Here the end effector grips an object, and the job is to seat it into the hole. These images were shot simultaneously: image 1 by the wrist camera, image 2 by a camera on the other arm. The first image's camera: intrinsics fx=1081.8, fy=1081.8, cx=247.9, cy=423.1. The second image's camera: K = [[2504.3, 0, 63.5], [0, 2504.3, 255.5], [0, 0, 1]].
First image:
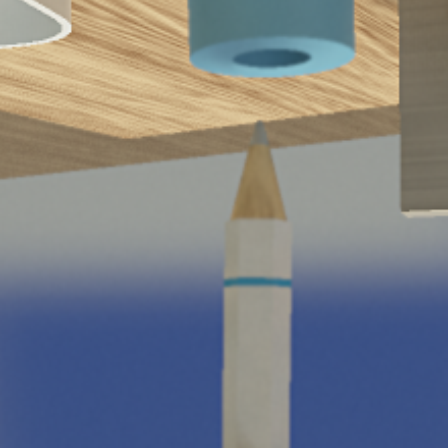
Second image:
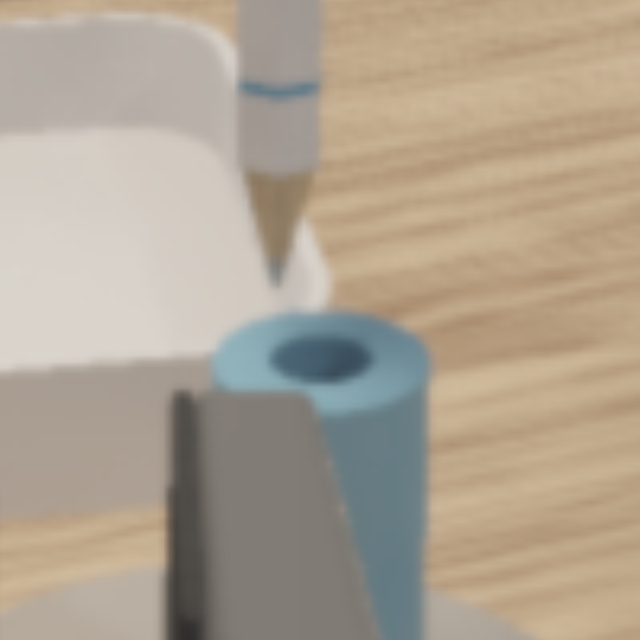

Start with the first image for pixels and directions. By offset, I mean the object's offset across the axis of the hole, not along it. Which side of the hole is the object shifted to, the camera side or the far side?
The far side, 4 mm.
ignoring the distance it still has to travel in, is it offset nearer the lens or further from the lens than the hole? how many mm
further from the lens, 4 mm
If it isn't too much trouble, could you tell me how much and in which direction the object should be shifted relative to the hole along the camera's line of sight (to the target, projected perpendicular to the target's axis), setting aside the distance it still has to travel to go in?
4 mm toward the camera
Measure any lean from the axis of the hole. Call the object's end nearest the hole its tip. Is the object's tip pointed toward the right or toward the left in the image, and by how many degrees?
Toward the right, 2°
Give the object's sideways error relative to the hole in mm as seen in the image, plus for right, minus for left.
-2 mm
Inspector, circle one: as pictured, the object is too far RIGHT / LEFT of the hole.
Left
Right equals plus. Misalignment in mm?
-2 mm
